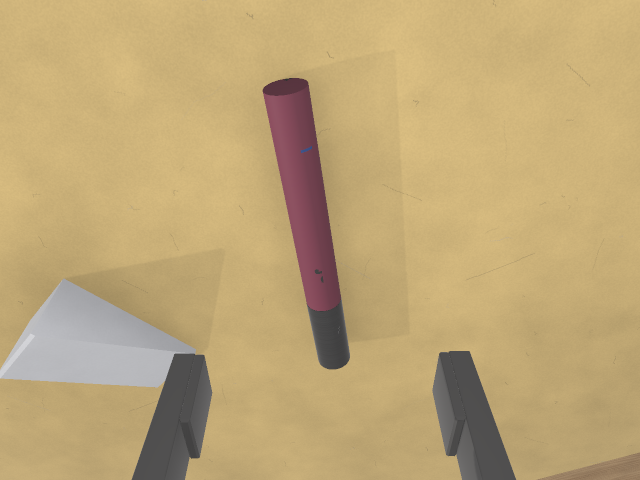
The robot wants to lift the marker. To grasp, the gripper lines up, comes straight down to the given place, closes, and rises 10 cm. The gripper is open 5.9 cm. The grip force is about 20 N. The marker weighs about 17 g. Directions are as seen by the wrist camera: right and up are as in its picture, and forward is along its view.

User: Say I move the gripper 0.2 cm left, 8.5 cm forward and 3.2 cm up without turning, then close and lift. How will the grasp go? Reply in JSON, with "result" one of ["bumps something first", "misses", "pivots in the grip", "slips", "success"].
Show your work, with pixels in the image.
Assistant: Open fingertips: [246, 247] and [385, 246]
Their height above the table: 0.8 cm
Way in: clear.
The fingers overlap it by 0.8 cm from their tips.
Width at the pads: 1.7 cm
Once gripped, the pads press on it about 5° from head-on.
Weight: about 17 g
Center of mass: [314, 247], 0.0 cm horizontally from the middle of where it's gripped
The pads can hold that.
Answer: {"result": "success"}

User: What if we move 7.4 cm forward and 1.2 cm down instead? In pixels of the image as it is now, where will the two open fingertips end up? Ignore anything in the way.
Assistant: [248, 355] and [394, 353]
